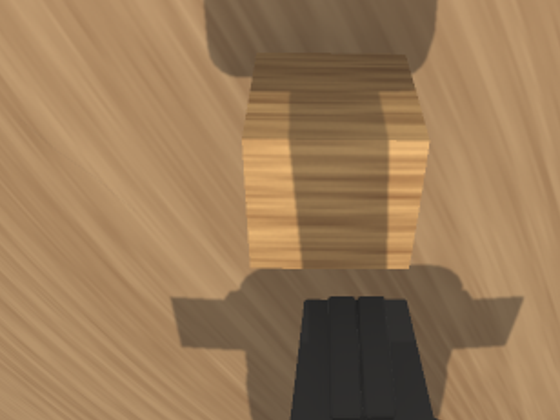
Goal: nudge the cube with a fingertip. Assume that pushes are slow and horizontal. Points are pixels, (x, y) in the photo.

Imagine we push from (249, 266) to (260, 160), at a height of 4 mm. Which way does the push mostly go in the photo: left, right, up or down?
up

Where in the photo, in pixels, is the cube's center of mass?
(331, 158)

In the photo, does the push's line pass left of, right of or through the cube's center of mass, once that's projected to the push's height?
Left of it

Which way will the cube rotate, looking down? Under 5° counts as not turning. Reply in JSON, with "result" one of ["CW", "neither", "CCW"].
{"result": "CW"}
